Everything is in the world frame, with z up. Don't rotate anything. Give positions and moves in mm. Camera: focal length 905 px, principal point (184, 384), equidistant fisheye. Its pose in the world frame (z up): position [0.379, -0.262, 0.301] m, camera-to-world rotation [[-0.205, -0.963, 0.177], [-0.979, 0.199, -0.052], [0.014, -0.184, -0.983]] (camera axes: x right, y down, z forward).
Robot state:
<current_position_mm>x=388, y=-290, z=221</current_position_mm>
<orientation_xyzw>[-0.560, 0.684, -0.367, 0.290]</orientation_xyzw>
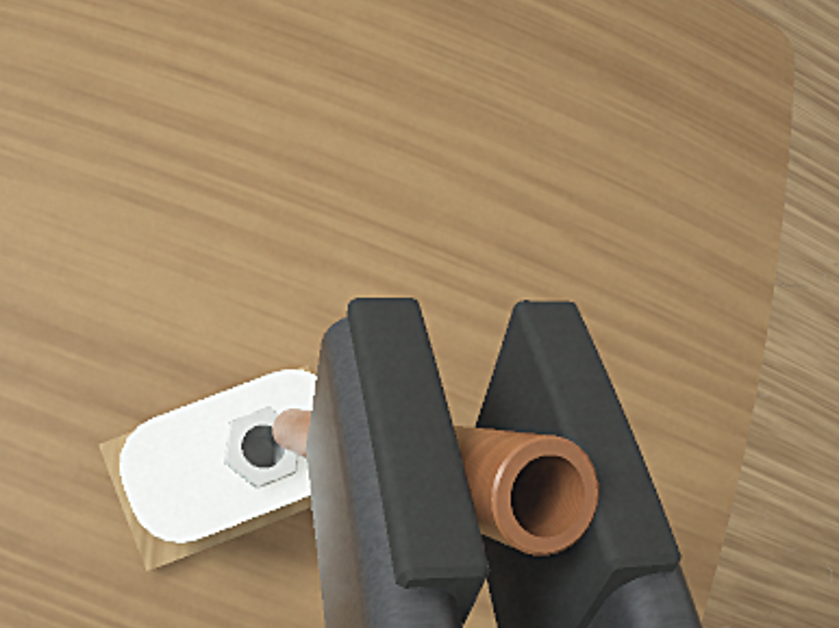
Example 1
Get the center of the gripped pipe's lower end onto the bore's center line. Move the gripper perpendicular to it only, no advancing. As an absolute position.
x=389, y=-287, z=221
